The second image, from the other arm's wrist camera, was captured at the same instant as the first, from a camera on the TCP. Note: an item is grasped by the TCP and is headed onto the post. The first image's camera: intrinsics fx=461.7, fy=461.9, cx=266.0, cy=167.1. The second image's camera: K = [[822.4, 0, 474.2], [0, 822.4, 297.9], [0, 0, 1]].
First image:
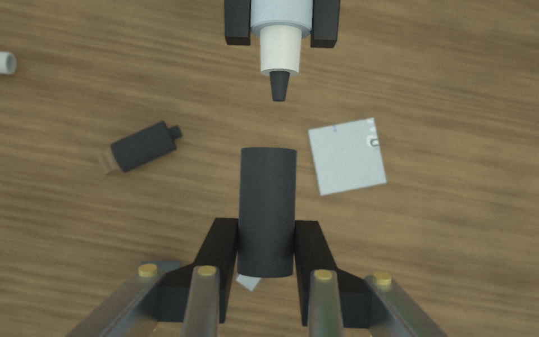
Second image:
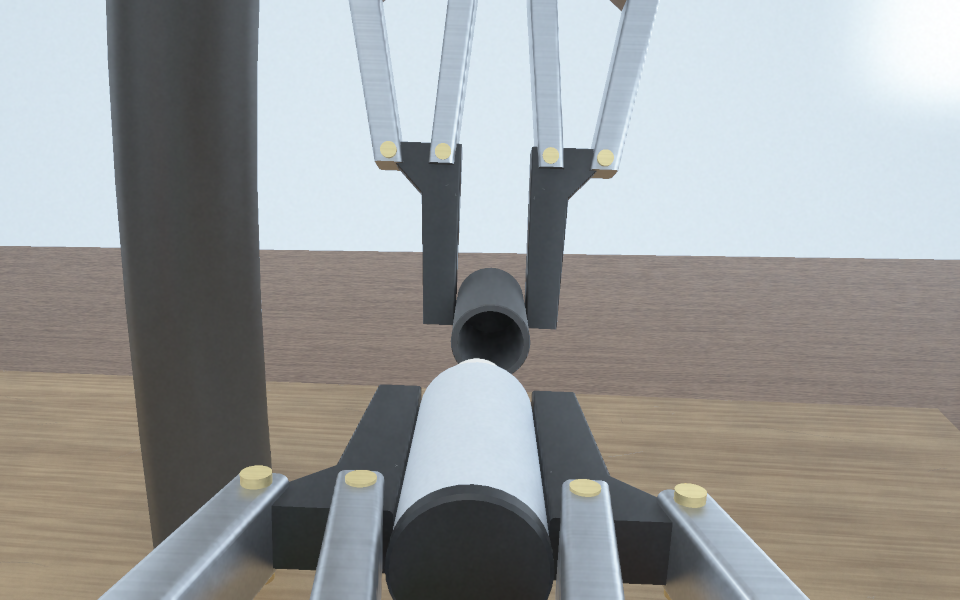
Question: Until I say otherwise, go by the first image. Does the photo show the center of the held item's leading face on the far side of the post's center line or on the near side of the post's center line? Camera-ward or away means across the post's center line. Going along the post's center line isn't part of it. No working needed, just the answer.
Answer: near side
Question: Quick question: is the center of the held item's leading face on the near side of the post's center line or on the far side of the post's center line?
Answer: near side
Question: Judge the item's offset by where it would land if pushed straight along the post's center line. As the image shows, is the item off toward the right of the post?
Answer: No
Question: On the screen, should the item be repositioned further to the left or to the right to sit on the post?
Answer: It should be repositioned further to the right.
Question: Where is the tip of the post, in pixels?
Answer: (278, 100)
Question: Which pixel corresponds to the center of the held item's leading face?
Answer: (268, 149)
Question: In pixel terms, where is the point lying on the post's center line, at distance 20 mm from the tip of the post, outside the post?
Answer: (277, 156)
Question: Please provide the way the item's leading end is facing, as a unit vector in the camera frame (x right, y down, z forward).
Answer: [0.03, -1.00, 0.04]
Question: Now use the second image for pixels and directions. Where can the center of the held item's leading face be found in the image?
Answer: (490, 342)
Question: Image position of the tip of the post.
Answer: (477, 373)
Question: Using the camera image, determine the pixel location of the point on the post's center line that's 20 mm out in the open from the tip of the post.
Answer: (478, 346)
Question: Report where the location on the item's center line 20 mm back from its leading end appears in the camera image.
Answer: (490, 320)
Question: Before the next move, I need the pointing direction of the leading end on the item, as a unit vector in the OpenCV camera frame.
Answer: [-0.02, 0.24, -0.97]
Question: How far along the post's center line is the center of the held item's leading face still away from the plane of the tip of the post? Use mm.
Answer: 18 mm
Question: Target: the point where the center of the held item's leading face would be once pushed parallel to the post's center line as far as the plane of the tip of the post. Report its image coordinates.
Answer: (490, 366)
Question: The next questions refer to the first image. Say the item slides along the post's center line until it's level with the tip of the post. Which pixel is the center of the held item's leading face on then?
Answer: (270, 99)
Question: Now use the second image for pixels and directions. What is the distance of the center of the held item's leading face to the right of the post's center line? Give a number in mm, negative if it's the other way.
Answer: 3
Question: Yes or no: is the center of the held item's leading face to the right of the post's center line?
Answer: yes
